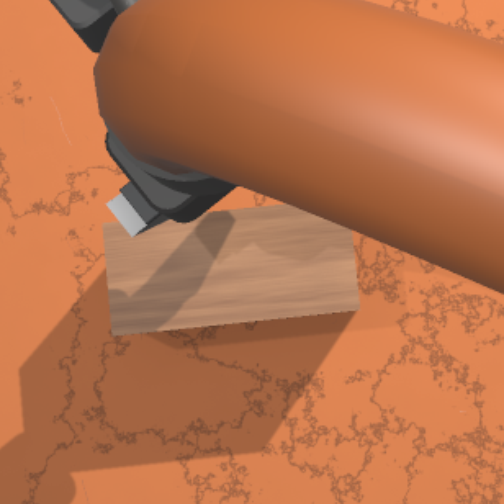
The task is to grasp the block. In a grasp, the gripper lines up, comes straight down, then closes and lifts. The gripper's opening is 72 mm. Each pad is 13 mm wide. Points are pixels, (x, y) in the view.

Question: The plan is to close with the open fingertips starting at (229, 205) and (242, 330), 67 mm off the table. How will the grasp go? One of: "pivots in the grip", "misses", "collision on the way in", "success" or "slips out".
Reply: success
